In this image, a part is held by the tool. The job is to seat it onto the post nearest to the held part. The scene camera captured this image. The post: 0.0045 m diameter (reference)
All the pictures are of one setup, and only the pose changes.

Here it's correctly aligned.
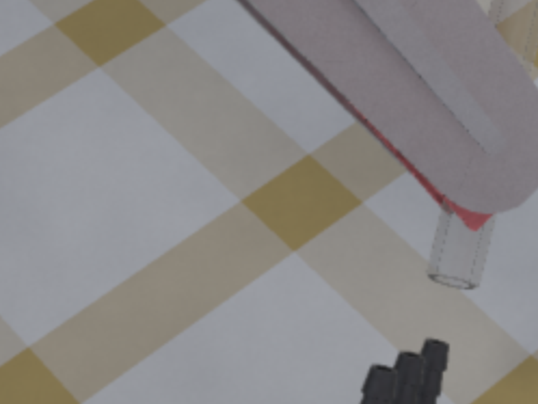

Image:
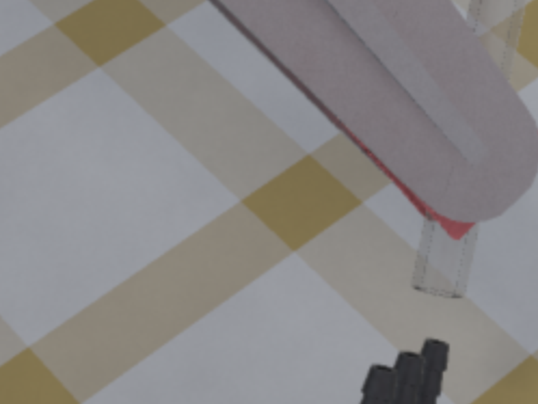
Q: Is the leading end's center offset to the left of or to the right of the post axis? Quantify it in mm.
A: Left, 1.6 mm
